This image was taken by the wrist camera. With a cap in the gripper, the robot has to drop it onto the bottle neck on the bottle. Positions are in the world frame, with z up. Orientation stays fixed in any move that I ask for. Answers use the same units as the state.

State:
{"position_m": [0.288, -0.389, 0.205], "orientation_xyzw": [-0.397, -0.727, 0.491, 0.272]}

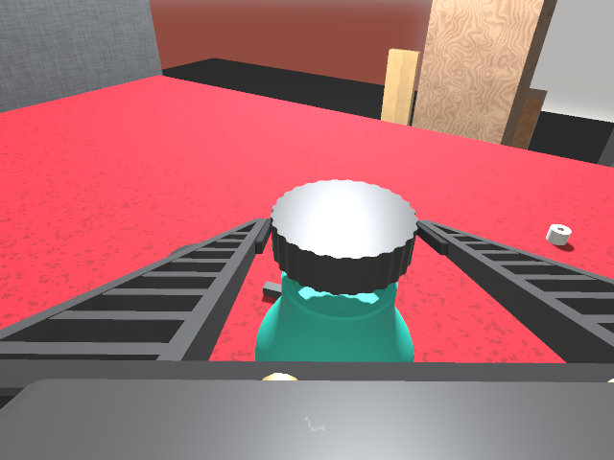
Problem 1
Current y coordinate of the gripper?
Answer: -0.389
